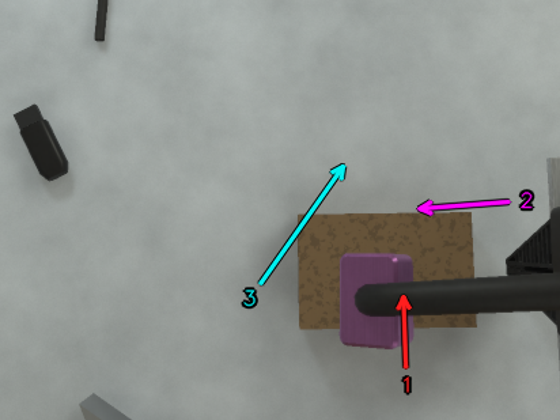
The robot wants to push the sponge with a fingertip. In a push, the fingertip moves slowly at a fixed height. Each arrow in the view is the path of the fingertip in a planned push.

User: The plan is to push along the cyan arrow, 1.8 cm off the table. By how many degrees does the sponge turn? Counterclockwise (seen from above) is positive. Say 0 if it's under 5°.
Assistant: -28
